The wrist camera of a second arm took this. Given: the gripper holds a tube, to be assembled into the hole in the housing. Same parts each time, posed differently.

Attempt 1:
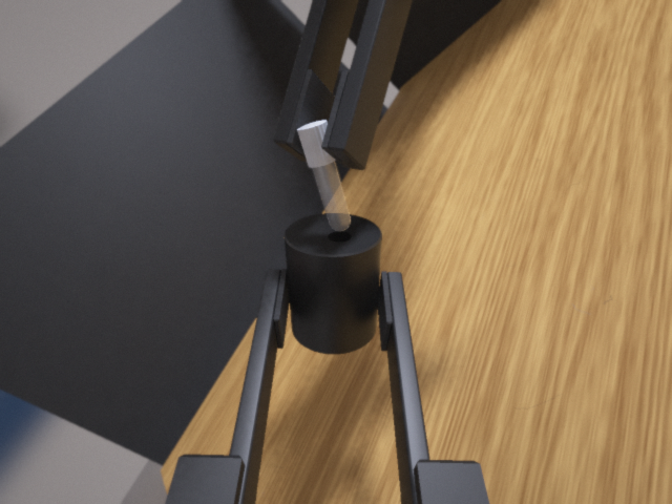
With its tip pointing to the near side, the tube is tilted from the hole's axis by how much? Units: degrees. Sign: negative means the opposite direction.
1
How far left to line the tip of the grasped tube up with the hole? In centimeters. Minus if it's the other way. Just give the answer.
0.11
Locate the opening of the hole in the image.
(339, 236)
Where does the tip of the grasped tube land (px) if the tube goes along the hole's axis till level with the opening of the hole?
(342, 238)
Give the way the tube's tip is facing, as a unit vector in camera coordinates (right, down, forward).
[0.26, 0.85, 0.45]

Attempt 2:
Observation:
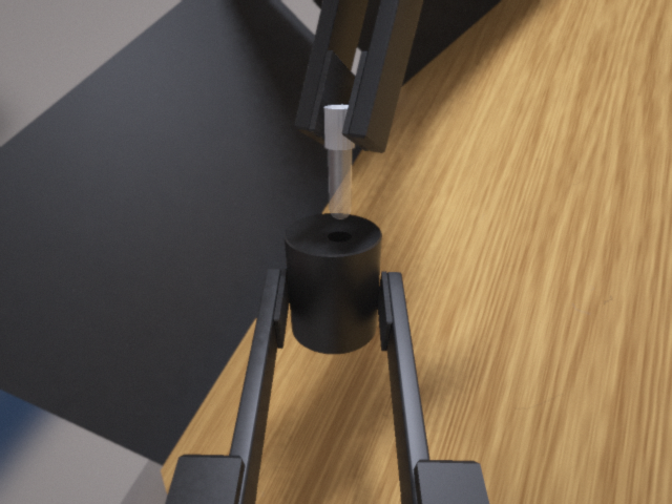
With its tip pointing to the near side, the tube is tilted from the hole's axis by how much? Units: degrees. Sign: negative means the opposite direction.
0
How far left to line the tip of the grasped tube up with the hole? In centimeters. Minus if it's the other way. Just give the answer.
0.03
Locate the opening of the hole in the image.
(339, 236)
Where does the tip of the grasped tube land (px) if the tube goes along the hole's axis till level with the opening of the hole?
(340, 236)
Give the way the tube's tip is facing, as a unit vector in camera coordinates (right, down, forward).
[0.01, 0.88, 0.48]

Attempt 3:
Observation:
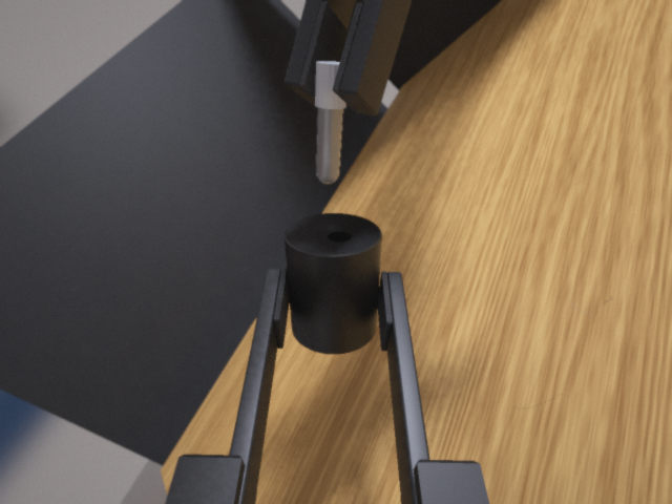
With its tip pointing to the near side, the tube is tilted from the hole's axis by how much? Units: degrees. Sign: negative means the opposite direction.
-2
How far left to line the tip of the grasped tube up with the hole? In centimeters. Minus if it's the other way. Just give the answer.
-0.44
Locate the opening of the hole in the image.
(339, 236)
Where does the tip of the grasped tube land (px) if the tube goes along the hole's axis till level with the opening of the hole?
(328, 233)
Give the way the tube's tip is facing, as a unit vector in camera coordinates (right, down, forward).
[-0.05, 0.85, 0.52]

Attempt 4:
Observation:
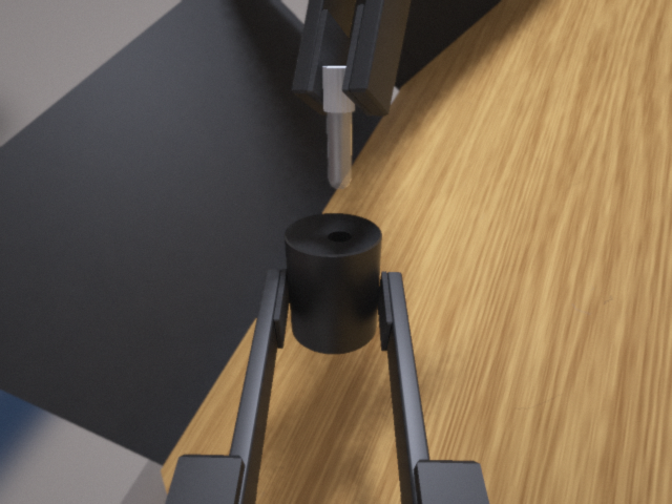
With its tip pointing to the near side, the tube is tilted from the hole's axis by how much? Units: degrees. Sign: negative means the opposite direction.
0
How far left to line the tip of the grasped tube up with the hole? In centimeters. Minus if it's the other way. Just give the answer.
0.01
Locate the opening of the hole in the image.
(339, 236)
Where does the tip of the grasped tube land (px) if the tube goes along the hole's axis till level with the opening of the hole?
(339, 236)
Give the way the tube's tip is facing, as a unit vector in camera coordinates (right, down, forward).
[0.01, 0.88, 0.48]

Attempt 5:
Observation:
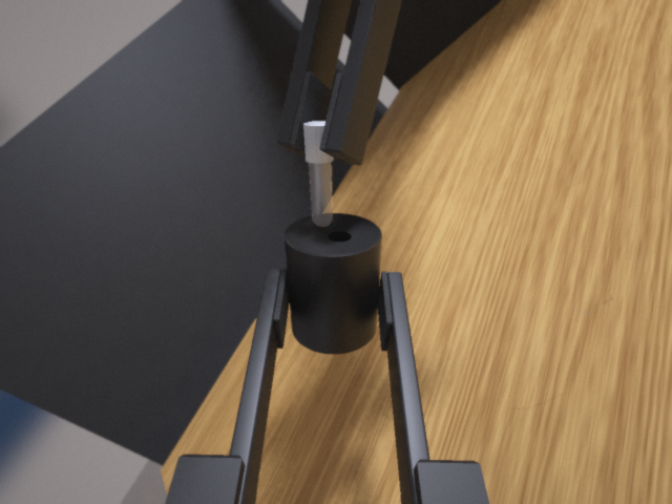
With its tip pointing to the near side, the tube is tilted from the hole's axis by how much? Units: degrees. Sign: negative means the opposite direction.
1
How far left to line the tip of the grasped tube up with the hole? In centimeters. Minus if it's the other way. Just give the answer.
-0.65
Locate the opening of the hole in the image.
(339, 236)
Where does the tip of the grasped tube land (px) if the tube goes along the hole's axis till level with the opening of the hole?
(322, 228)
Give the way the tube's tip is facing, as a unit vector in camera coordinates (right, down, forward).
[0.03, 0.88, 0.47]

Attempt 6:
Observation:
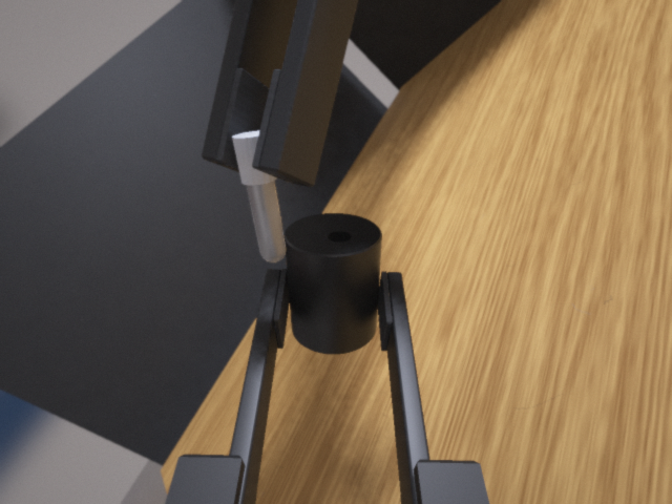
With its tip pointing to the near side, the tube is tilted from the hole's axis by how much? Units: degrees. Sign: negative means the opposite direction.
2
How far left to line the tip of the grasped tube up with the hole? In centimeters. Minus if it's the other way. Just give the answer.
-2.27
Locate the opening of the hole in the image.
(339, 236)
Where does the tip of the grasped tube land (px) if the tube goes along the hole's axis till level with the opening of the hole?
(276, 271)
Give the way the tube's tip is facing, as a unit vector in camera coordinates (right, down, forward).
[0.09, 0.89, 0.45]

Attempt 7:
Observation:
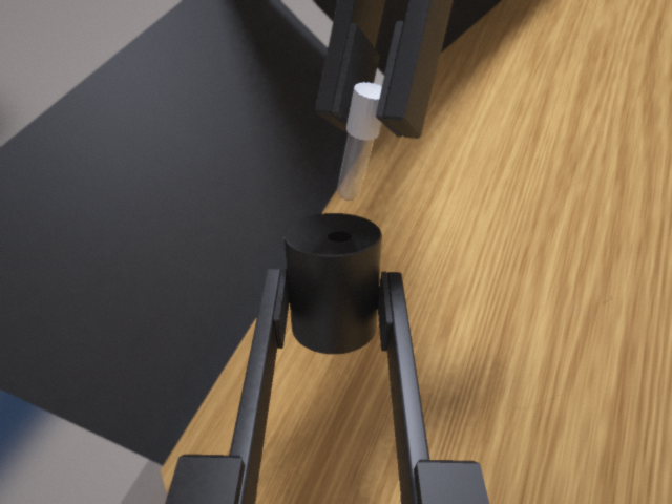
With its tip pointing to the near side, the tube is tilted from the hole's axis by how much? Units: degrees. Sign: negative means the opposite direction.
-18
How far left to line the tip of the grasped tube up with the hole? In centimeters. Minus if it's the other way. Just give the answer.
0.27
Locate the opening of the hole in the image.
(339, 236)
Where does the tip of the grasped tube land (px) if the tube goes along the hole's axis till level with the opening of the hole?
(346, 238)
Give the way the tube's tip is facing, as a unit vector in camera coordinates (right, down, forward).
[-0.16, 0.67, 0.73]

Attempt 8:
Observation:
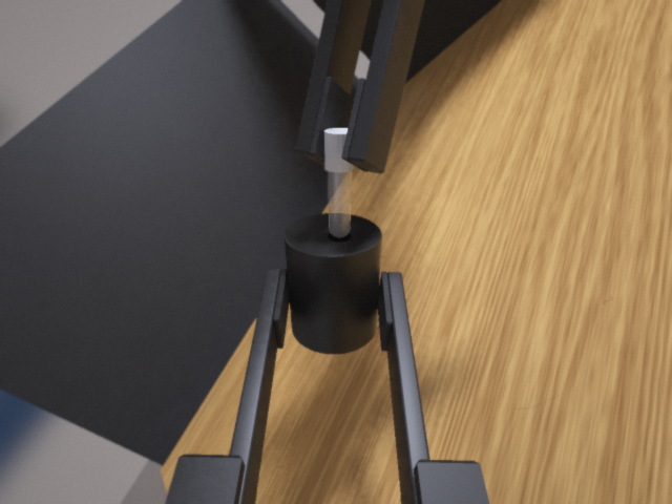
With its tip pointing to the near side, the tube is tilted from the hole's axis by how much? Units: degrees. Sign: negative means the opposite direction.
0
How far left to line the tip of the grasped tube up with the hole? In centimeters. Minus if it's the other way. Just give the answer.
0.00
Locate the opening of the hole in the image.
(339, 236)
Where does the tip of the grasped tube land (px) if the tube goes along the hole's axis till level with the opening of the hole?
(339, 236)
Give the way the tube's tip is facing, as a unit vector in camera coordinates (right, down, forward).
[0.01, 0.88, 0.48]
